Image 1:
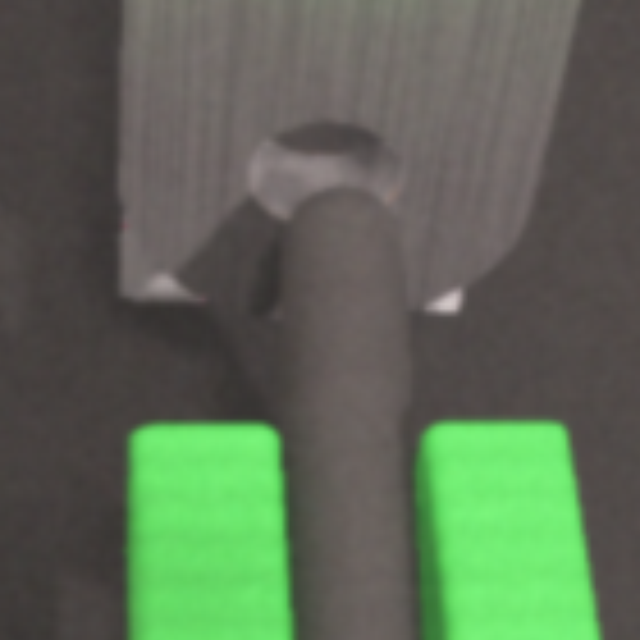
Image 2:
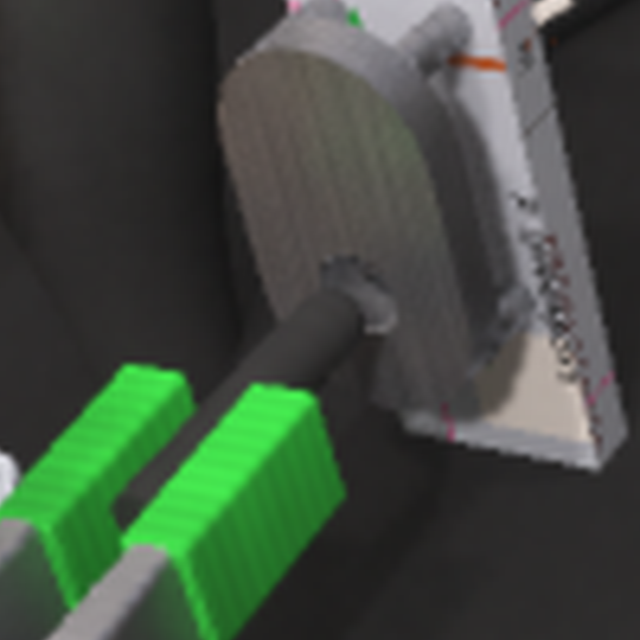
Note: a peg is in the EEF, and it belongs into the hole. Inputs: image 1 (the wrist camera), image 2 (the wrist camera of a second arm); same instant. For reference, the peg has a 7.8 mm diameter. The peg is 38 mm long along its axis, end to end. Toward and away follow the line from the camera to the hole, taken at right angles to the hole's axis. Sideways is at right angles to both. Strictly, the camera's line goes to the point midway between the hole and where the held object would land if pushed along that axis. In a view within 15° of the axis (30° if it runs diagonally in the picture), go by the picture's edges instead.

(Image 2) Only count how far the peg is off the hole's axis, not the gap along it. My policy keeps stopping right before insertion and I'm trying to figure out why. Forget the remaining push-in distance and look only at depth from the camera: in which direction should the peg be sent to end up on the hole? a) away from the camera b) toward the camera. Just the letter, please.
a

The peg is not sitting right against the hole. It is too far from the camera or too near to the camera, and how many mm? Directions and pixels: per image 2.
Too near to the camera, by 1 mm.
